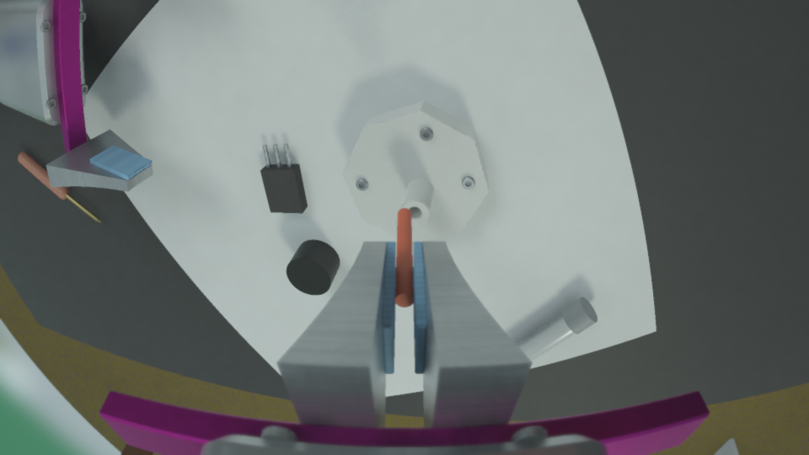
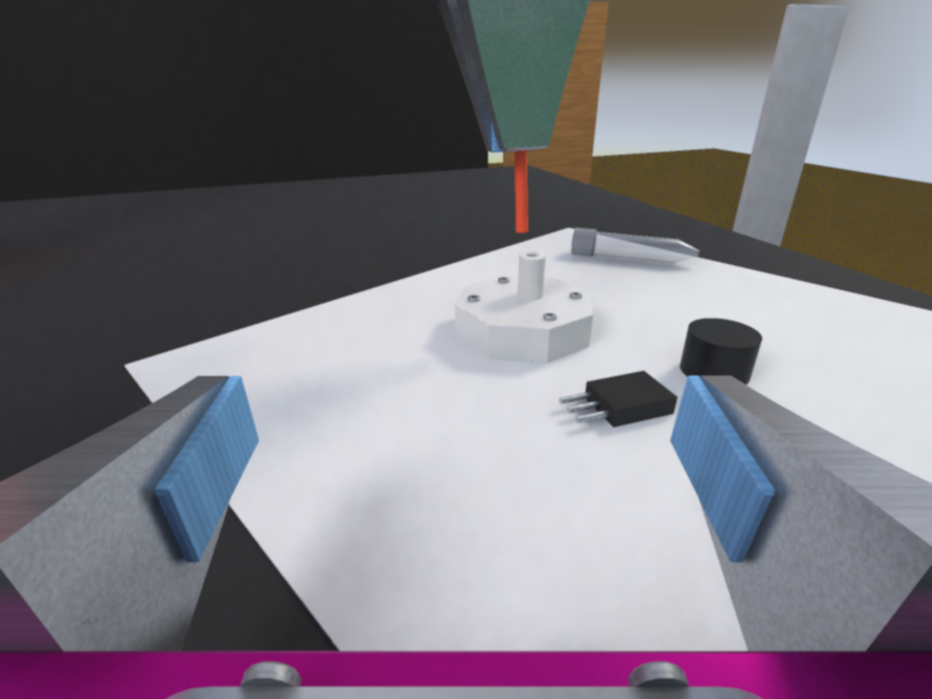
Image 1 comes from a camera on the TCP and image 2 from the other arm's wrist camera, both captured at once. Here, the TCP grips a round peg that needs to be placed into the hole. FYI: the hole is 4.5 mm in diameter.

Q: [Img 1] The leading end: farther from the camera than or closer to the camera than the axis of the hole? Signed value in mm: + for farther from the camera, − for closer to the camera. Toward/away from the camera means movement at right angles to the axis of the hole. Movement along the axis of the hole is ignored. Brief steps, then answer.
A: Img 1: leading end at (404, 213), hole at (414, 213)
Img 2: leading end at (522, 231), hole at (532, 254)
Let g be the gap along the axis, d the offset away from img 1's camera, and s the offset to the right in img 1
s ≈ -3.1 mm
In img 1 it looks 1.0 mm out along the axis: 0.53 g + 0.85 d + 0.02 s = 1.0
In img 2 it looks 8.0 mm out along the axis: 0.95 g + 0.05 d + 0.3 s = 8.0
Solving: g = 9.7 mm, d = -4.8 mm
Final answer: -4.8
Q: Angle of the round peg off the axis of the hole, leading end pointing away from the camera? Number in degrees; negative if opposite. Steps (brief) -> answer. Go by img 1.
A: Leading end at (404, 213)
30 mm back along its center line: (404, 277)
If it were straight, that would be at (384, 277)
The difference has a component of 4.4 px closer to the camera
At about 3.11 px/mm, that's 4.4 / 3.11 = 1.4 mm
Its rear end leans asin(1.4 / 30) = 3° that way, so its leading end points farther from the camera
Final answer: 3
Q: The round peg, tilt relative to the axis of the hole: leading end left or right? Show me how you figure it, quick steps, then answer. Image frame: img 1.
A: Leading end at (404, 213)
30 mm back along its center line: (404, 277)
If it were straight, that would be at (384, 277)
The difference has a component of 19.0 px right
At about 4.18 px/mm, that's 19.0 / 4.18 = 4.5 mm
Its rear end leans asin(4.5 / 30) = 9° that way, so its leading end points left
Final answer: Left
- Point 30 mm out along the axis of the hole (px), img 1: (399, 270)
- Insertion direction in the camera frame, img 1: [0.16, -0.54, 0.83]
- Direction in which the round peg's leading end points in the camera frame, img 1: [0.00, -0.54, 0.84]
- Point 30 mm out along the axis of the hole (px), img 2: (537, 170)
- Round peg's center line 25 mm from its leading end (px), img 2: (520, 156)
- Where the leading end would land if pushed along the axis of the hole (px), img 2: (521, 257)
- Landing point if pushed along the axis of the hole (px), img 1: (409, 198)
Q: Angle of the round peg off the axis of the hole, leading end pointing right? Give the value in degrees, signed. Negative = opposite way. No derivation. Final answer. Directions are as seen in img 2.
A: 4
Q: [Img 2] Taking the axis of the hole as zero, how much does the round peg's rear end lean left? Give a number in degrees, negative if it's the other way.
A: 4
